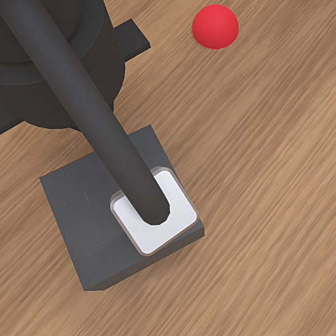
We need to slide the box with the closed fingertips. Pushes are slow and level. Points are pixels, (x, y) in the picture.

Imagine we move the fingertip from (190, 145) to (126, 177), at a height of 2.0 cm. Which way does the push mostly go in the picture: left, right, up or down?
left

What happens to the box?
It slides, and turns counterclockwise by about 25° (seen from above).
